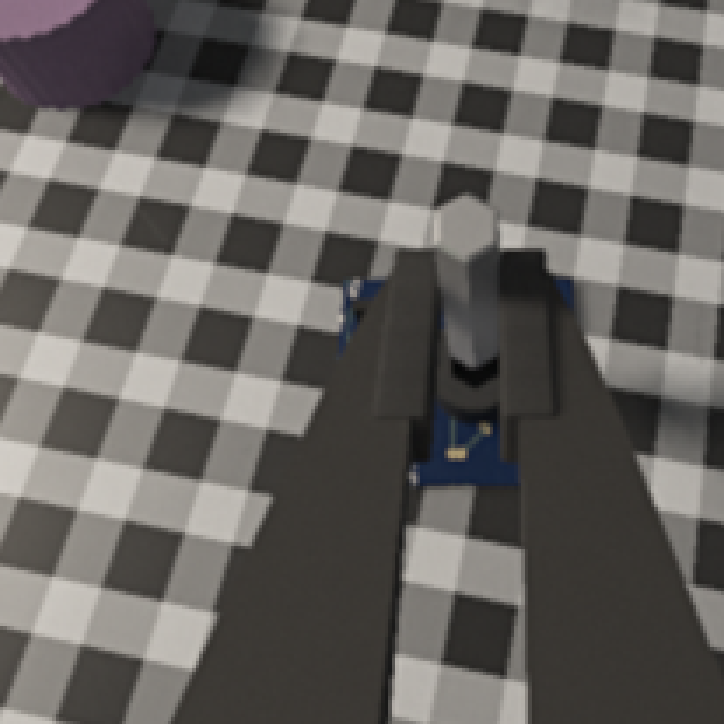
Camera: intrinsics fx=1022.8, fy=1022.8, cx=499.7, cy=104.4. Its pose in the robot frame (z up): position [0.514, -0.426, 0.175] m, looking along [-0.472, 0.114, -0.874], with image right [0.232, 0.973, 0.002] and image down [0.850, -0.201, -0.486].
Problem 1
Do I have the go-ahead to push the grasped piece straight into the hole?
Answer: Yes. It's lined up and straight, so guide it straight in.
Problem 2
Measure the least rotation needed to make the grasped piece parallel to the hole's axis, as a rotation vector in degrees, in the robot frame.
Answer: [0, 0, 0]
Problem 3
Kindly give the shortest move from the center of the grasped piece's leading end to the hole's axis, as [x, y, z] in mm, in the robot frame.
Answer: [0.2, -0.1, 0.0]
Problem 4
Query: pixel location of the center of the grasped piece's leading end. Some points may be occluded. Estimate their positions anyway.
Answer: (474, 341)
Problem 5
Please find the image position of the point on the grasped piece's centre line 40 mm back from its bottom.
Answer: (468, 254)
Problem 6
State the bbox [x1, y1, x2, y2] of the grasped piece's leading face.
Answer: [453, 319, 495, 363]
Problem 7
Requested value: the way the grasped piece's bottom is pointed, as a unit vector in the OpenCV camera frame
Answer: [0.00, 0.49, 0.87]
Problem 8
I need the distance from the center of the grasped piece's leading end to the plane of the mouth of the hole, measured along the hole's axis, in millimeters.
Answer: 11.9 mm
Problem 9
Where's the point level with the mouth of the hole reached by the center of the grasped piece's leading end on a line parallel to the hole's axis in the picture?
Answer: (475, 360)
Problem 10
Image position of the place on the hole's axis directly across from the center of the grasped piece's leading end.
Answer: (473, 342)
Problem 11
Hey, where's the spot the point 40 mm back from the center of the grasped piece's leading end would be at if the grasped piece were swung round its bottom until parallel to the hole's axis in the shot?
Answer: (468, 255)
